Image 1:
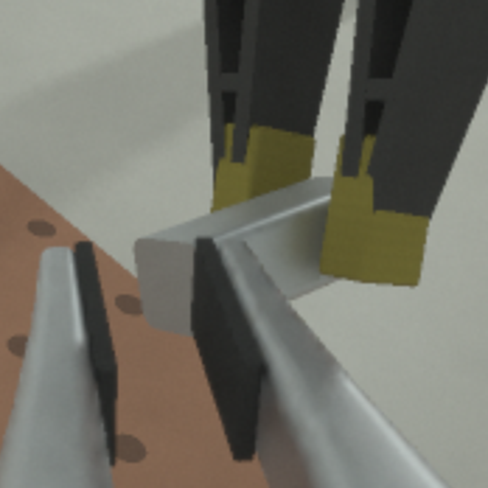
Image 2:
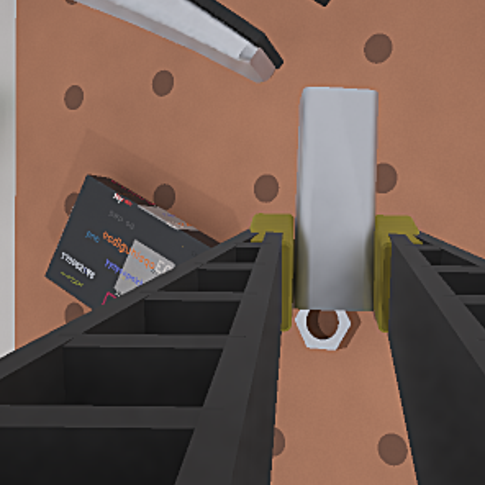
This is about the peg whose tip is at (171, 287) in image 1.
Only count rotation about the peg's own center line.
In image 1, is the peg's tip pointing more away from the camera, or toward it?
Toward
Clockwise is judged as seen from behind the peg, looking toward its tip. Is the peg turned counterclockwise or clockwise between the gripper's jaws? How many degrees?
Clockwise, 5°
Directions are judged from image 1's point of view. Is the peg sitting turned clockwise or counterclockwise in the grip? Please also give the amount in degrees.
Counterclockwise, 5°
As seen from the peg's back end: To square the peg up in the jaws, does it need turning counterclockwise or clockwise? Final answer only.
Counterclockwise
